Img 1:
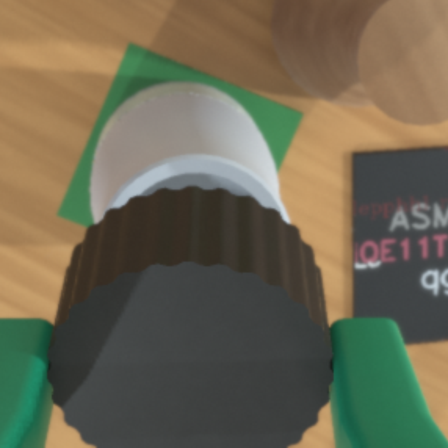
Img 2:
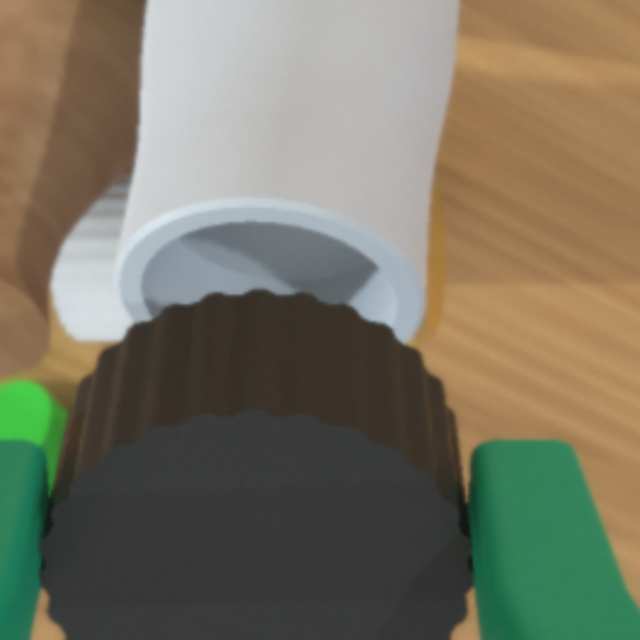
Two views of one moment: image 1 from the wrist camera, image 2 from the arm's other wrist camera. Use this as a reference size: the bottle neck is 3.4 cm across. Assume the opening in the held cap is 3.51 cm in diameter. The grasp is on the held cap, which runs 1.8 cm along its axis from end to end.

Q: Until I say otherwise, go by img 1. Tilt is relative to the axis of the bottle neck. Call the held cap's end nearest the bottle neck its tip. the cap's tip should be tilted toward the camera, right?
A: no
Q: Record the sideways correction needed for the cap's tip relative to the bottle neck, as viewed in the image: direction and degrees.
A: Left, 7°
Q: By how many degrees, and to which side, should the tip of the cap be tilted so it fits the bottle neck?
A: 7° to the left
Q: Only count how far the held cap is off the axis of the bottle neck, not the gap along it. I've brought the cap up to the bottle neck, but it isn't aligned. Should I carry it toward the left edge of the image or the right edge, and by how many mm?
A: The right edge, 1.2 mm
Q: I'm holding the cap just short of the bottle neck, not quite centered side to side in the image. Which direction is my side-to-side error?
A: Leftward.
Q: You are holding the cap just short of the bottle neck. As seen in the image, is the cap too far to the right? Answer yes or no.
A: No
